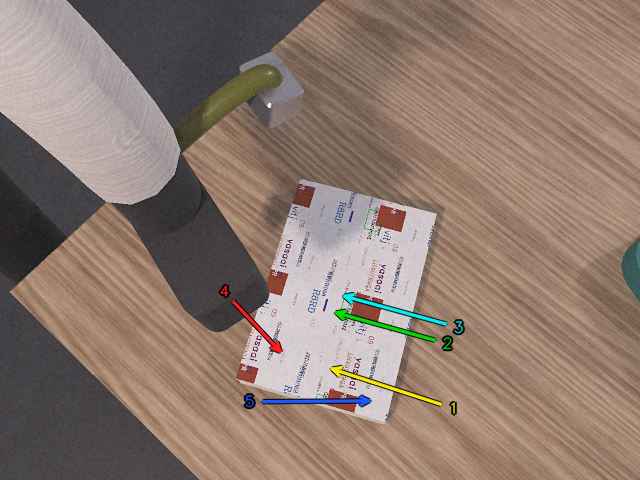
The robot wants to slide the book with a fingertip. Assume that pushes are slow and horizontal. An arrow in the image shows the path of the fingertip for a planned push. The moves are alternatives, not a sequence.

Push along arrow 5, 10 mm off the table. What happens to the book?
It slides, and turns counterclockwise by about 10° (seen from above).

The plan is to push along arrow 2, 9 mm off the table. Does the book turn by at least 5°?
Yes

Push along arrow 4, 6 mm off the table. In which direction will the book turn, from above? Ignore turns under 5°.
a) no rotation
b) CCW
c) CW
b
